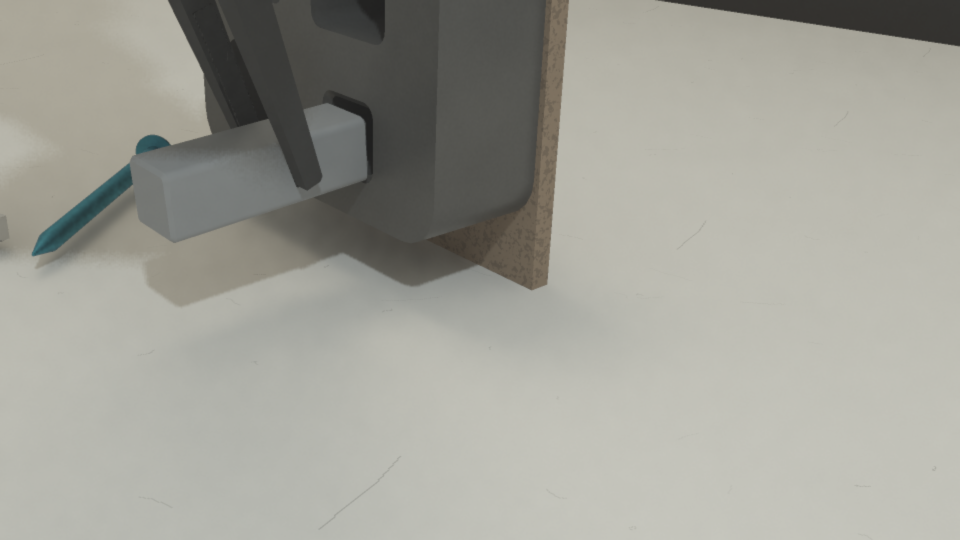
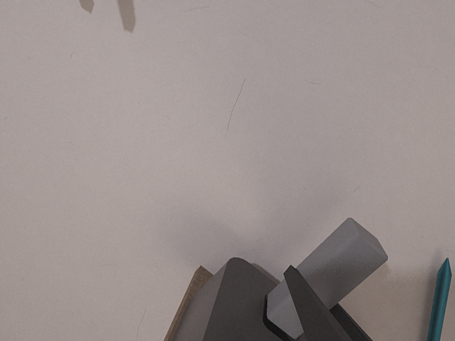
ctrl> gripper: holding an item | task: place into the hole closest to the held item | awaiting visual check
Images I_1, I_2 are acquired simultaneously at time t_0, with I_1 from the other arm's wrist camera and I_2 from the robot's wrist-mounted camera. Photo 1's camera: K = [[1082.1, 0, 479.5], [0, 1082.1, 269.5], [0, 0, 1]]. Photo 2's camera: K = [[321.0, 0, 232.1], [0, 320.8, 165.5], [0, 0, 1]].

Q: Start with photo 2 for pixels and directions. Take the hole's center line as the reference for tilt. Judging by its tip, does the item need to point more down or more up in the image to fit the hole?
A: up

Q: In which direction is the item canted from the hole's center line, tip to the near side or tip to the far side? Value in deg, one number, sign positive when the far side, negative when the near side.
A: -3

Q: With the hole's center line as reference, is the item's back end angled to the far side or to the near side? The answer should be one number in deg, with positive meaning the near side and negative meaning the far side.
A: -3

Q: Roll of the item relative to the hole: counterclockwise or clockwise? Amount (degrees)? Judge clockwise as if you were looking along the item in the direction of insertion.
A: 1° clockwise

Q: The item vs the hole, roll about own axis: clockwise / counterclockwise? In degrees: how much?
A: 1° clockwise

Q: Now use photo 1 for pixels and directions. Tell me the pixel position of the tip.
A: (348, 140)

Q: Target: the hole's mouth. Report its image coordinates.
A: (347, 136)

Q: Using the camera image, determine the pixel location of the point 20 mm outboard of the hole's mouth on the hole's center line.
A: (277, 152)

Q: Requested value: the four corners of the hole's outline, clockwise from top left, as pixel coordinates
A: (326, 95), (368, 111), (368, 178), (327, 160)

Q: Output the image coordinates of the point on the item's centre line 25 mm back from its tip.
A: (259, 167)

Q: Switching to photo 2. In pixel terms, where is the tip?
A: (280, 316)

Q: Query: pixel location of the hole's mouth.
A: (281, 320)

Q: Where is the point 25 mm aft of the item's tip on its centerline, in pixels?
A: (320, 280)

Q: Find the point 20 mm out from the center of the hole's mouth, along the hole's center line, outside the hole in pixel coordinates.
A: (313, 293)

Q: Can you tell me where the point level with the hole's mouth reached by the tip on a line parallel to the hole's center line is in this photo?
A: (279, 317)

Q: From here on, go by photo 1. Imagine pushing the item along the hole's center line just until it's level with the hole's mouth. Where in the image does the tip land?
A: (350, 140)
